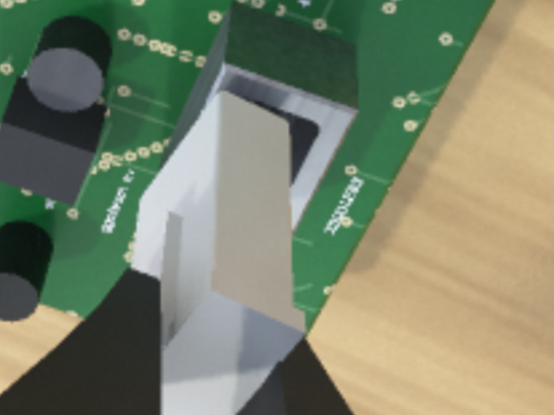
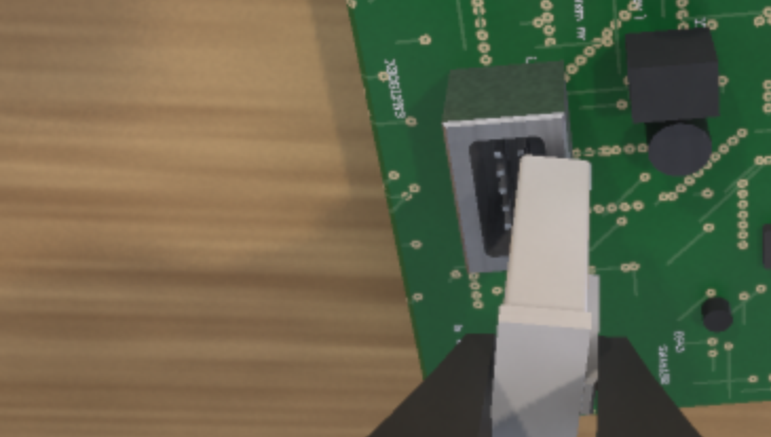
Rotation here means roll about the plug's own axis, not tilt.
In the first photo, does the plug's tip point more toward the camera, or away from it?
away
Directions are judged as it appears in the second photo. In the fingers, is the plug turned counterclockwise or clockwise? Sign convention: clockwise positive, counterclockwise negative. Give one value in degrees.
5
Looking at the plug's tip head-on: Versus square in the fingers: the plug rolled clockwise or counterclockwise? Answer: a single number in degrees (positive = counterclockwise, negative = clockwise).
5
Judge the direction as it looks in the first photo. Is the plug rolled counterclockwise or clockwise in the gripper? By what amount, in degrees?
clockwise, 5°
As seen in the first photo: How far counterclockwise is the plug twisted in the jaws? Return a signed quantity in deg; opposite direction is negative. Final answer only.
-5
